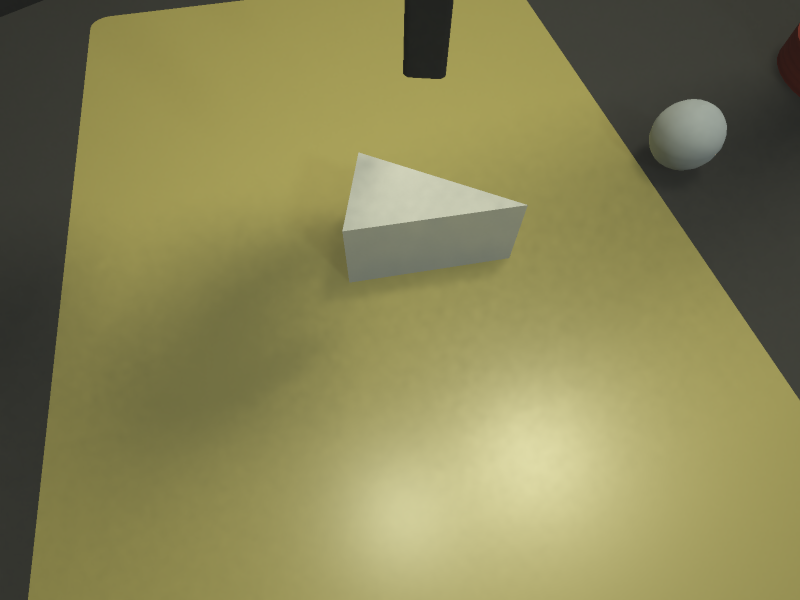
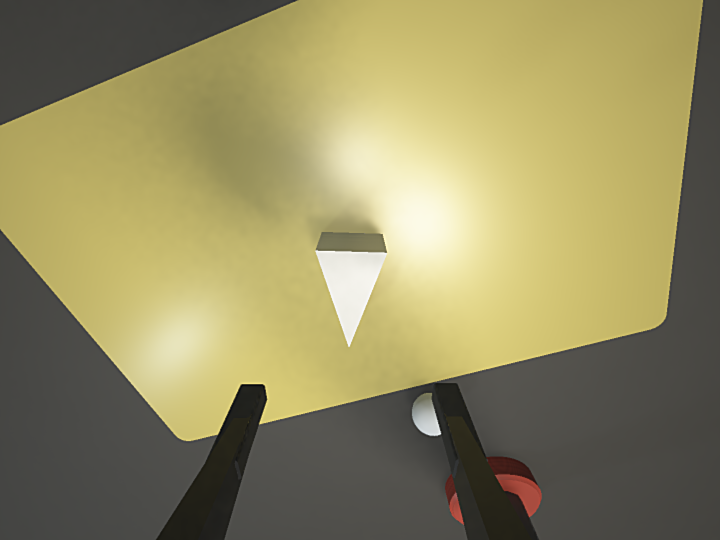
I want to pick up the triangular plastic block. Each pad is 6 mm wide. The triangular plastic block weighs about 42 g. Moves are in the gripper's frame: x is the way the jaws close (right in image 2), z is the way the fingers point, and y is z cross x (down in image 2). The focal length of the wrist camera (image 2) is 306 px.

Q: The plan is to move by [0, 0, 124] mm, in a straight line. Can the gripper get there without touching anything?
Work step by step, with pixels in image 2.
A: Path of the gripper's tip: [349, 391] to [353, 260]
Height above the table: 111 mm to -14 mm
After 111 mm, a finger hits the table at [397, 272].
Answer: No.

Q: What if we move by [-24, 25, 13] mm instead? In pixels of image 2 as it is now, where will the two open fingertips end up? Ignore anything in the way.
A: [227, 410] and [366, 409]

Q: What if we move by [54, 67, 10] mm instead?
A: [400, 476] and [523, 475]

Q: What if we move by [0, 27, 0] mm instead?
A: [275, 441] and [425, 440]

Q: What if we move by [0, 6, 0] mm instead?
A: [268, 403] and [430, 402]

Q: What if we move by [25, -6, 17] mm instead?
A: [337, 348] and [485, 348]

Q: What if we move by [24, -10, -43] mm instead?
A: [317, 506] and [581, 504]

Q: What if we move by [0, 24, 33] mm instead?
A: [290, 376] and [412, 375]

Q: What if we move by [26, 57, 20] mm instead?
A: [343, 444] and [464, 444]
